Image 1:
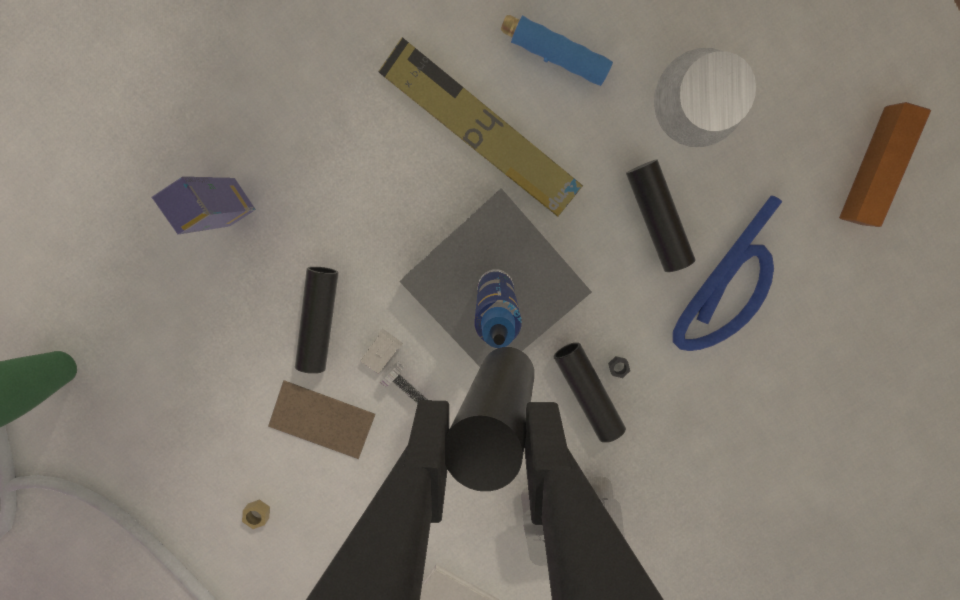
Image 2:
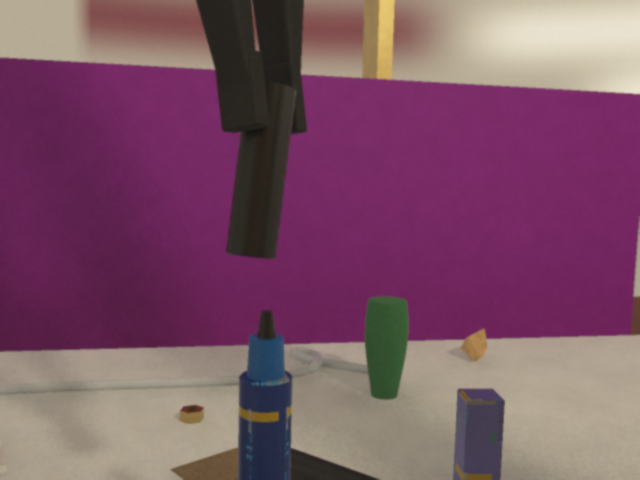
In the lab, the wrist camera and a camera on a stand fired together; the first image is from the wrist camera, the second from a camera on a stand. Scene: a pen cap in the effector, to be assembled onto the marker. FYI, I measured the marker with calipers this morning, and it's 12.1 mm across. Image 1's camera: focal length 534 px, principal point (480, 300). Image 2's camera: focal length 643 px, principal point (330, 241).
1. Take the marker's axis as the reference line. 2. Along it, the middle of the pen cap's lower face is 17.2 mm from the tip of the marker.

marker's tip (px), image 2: (266, 311)
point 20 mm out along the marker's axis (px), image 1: (500, 359)
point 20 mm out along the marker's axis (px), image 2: (267, 247)
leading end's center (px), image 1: (507, 372)
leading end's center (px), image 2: (250, 256)

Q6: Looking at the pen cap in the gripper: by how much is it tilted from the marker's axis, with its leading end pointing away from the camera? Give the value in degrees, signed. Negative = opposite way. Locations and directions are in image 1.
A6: 3

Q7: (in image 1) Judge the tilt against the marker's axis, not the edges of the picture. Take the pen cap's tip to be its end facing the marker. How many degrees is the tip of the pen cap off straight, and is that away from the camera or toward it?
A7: 3°, away from the camera
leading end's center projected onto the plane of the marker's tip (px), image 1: (505, 354)

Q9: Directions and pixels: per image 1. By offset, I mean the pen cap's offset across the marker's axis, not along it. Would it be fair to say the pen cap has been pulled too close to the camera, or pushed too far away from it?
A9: pushed

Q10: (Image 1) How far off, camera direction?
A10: 5 mm too far from the camera.
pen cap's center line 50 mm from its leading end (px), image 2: (270, 95)
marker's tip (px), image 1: (499, 339)

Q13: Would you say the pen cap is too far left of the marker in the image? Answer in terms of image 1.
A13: No

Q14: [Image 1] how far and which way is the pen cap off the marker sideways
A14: 2 mm right
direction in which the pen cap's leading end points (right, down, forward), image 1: [0.14, -0.16, 0.98]
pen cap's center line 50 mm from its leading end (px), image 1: (483, 448)
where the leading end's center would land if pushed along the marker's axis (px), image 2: (250, 310)

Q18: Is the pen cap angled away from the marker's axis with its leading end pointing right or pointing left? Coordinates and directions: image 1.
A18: right

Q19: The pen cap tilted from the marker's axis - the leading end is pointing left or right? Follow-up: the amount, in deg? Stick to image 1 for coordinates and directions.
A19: right, 7 deg

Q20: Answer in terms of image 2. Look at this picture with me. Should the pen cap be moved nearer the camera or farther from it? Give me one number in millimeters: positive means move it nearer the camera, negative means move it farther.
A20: +1 mm

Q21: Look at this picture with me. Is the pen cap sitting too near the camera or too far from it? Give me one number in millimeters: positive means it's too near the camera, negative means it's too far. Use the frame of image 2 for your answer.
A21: -1 mm

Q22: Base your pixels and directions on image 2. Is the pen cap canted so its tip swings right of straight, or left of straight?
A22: Left
